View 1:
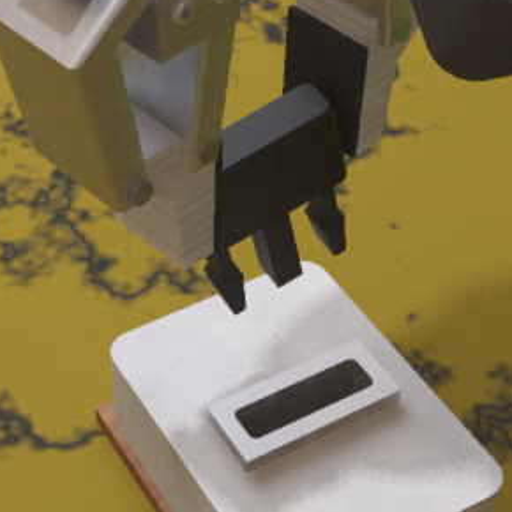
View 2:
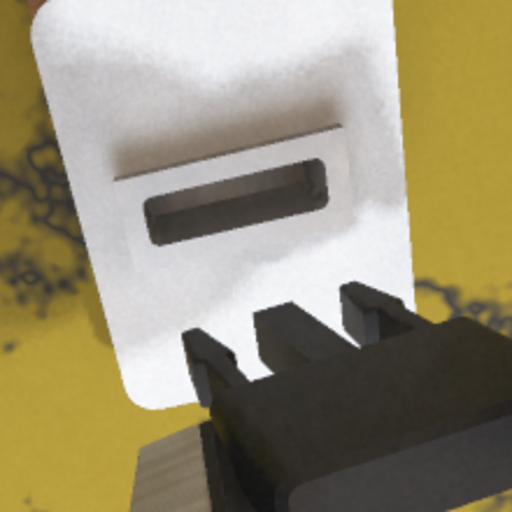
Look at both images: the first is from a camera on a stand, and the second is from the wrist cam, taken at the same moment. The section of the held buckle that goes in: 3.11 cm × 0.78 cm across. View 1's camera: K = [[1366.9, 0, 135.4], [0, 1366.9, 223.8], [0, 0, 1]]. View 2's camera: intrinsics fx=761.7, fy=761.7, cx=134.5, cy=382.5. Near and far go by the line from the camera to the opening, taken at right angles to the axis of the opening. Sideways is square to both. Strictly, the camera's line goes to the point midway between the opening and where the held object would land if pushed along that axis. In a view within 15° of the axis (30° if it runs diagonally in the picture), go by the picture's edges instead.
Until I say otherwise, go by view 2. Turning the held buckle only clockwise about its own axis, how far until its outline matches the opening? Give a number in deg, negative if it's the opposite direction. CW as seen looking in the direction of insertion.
-1
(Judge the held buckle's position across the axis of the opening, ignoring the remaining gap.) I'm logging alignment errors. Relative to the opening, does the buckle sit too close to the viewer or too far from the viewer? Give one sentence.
It sits too far from the viewer.
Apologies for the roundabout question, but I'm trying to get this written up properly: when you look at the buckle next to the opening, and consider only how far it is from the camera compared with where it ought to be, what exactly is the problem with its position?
It's too far from the camera
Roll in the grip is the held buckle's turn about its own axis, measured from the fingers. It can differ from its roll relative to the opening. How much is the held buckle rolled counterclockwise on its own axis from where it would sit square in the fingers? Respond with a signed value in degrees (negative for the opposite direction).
-15
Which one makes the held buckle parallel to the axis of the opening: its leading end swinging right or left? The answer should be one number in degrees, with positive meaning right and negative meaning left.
+13
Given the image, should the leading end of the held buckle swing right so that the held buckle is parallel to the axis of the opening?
yes
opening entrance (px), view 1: (304, 397)
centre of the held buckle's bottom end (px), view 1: (281, 270)
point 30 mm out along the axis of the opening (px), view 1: (313, 307)
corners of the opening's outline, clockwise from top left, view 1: (231, 412), (353, 356), (376, 383), (253, 441)
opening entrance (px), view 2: (235, 203)
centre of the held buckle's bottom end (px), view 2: (273, 329)
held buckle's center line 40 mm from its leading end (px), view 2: (428, 456)
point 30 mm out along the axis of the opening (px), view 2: (260, 253)
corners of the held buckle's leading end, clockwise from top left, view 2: (180, 332), (357, 279), (362, 327), (190, 379)
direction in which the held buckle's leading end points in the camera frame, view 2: [-0.23, -0.39, 0.89]
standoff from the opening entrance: 30.1 mm
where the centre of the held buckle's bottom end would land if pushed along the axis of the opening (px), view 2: (247, 266)
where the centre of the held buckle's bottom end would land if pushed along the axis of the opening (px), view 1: (275, 361)
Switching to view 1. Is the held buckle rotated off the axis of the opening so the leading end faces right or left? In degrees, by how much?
right, 11 degrees
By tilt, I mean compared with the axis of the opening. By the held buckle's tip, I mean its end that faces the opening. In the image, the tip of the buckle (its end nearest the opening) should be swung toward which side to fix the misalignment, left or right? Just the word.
left
